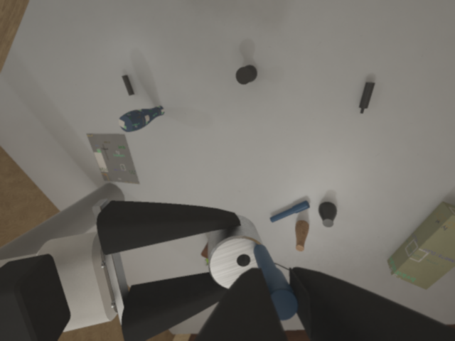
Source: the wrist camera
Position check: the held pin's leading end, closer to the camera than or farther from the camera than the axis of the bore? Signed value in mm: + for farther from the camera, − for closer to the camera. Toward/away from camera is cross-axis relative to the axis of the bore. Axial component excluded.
-4.0
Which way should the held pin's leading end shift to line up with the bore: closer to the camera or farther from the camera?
Farther
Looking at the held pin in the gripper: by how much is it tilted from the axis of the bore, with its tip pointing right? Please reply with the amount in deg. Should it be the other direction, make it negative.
1
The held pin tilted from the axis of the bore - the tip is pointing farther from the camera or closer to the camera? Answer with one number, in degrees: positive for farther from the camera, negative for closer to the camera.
16
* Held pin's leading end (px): (260, 251)
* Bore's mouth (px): (243, 260)
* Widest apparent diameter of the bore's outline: 14 px
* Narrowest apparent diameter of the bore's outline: 13 px
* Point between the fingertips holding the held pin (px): (275, 283)
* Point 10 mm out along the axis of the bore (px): (245, 268)
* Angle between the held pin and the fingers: 0°
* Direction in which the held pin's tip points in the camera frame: [0.02, 0.04, 1.00]
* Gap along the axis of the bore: 1.7 mm
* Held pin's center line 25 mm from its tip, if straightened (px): (268, 272)
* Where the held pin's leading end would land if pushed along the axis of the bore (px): (259, 250)
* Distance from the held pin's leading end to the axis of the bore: 14.9 mm
